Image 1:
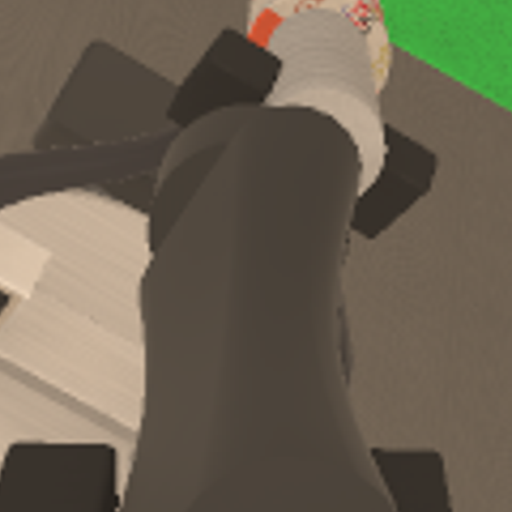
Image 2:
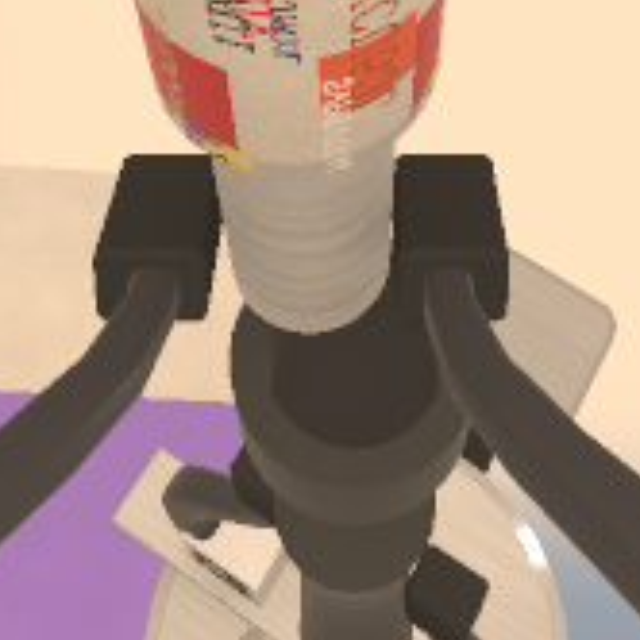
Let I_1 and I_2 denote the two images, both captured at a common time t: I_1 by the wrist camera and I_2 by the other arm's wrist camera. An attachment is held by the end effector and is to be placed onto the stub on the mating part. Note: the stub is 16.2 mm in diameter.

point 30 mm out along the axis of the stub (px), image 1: [327, 245]
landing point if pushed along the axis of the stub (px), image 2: [354, 352]
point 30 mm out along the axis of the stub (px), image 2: [318, 354]
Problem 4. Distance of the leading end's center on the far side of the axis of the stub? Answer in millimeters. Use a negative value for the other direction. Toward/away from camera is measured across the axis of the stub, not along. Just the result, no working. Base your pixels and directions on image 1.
+6.0
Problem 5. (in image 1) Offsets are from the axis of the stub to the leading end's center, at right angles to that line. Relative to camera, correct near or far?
Near
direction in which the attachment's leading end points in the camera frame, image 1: [0.01, -0.33, 0.94]
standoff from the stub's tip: 0.1 mm
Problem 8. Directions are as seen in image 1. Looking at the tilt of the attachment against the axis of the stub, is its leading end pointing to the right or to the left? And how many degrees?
0 degrees
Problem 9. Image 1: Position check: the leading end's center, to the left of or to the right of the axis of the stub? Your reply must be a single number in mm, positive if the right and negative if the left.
-9.0
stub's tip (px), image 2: [311, 253]
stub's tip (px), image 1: [322, 149]
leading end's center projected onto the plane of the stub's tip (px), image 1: [251, 191]
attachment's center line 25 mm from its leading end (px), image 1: [245, 275]
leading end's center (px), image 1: [251, 192]
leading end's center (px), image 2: [354, 352]
